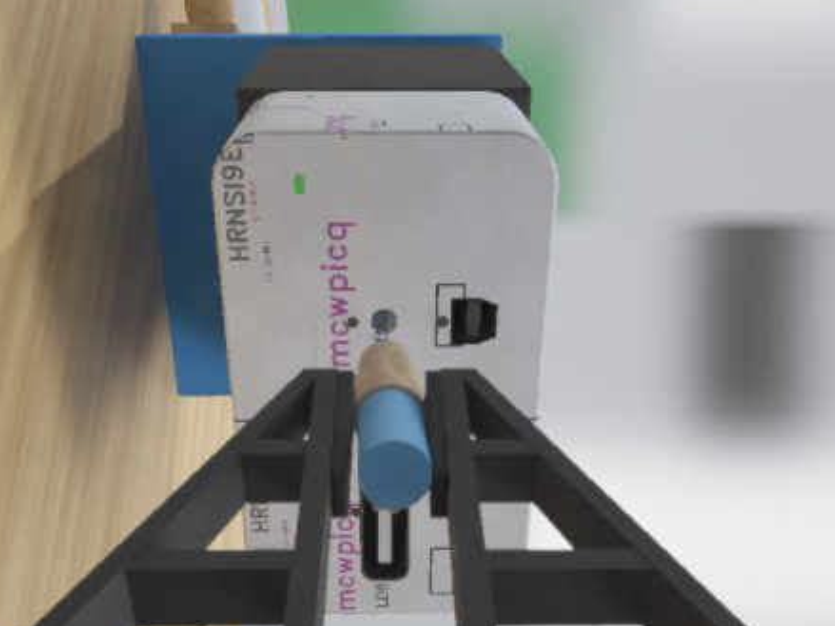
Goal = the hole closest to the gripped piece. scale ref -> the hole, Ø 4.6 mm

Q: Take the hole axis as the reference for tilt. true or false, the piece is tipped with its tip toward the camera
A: false
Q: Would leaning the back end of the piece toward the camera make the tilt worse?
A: Yes
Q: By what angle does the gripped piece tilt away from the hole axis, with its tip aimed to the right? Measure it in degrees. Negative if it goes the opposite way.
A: -1
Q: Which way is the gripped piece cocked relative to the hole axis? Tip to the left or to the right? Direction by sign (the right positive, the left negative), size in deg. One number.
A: -1
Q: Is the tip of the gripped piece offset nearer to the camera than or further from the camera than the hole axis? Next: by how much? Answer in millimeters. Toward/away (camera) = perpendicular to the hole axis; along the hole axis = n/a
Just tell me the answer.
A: nearer, 3.3 mm
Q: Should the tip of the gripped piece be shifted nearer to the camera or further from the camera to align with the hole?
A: further
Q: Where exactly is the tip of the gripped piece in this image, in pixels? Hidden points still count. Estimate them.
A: [383, 350]
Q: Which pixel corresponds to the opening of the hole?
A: [383, 321]
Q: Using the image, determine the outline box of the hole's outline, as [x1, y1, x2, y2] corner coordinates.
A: [370, 309, 397, 334]
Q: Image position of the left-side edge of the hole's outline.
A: [370, 321]
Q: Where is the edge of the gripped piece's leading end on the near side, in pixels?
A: [383, 340]
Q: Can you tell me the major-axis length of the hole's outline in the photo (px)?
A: 27 px
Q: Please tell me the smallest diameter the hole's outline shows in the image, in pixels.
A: 25 px
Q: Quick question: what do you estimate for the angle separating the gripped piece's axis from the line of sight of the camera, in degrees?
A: 15°
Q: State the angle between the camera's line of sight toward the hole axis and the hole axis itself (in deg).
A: 23°
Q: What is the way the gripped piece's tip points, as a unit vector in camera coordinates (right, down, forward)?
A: [-0.03, -0.31, 0.95]
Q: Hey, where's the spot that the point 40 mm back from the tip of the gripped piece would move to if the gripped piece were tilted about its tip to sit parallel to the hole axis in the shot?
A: [385, 501]
